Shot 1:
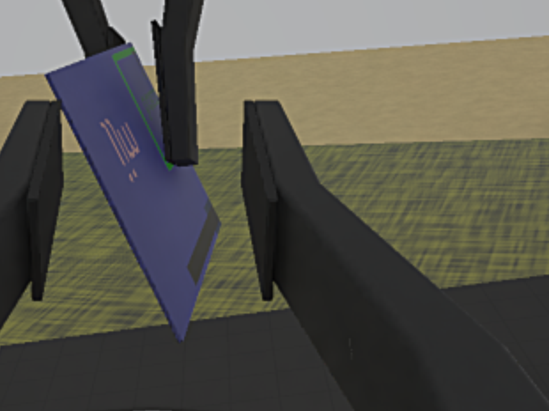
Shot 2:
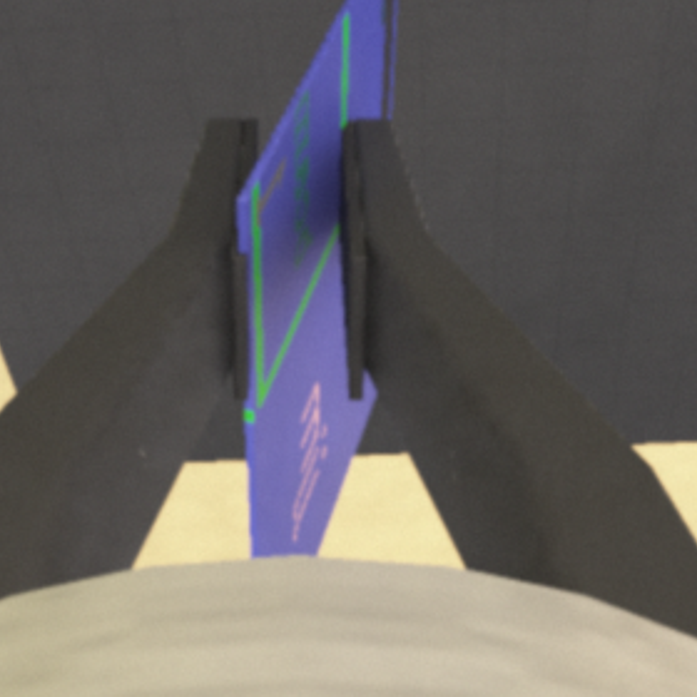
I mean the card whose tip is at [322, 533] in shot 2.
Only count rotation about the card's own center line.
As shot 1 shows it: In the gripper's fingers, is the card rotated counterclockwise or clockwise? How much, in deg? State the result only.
18° counterclockwise

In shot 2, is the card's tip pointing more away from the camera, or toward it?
away
